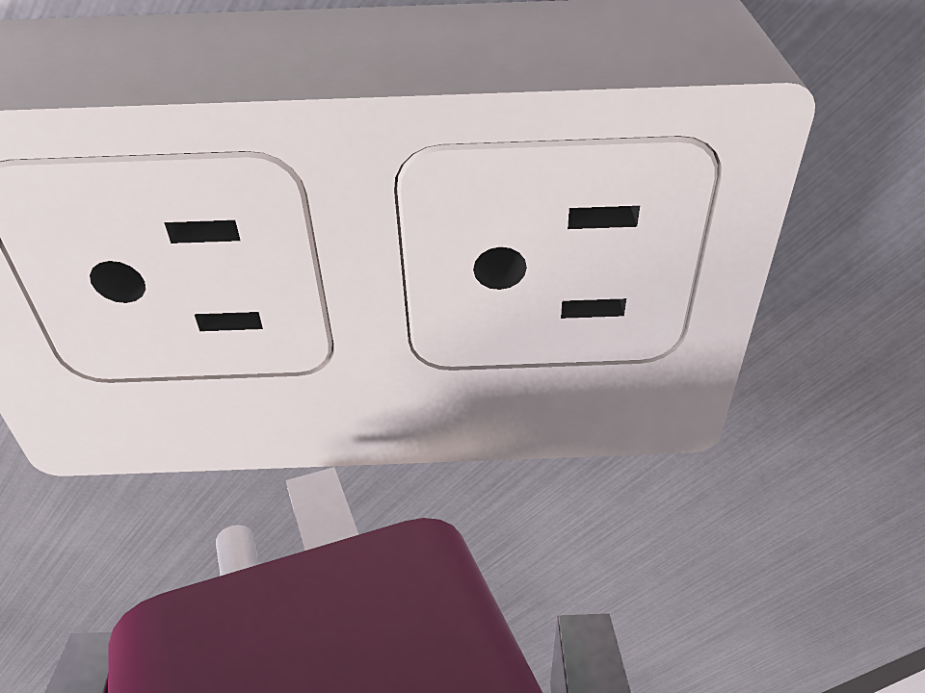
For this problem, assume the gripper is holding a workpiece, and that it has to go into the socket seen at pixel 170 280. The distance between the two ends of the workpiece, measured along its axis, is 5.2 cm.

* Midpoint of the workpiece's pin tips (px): (279, 523)
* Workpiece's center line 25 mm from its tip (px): (317, 677)
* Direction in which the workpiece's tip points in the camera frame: [-0.34, -0.48, 0.81]
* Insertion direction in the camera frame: [-0.03, -0.68, 0.73]
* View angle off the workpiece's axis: 41.6°
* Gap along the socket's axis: 0.0095 m
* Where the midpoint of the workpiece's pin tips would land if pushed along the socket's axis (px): (289, 466)
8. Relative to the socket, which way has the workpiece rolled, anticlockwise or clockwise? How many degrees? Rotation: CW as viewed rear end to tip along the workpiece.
0.0°
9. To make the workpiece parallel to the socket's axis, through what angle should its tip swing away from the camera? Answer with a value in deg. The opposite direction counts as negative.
-17.8
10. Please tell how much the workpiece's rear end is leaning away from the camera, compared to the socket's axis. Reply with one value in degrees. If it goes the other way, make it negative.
-17.8
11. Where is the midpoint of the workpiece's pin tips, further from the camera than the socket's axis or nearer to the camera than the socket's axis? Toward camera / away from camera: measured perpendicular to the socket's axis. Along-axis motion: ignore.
Further
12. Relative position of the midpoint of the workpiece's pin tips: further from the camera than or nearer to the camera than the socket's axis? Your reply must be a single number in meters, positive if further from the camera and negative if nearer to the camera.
+0.0283
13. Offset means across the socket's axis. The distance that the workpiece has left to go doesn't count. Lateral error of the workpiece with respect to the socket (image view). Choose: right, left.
Right
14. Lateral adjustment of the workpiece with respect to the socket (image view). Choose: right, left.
Left
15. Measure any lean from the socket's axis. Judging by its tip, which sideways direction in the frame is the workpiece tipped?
Left
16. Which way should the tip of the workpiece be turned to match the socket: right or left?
Right
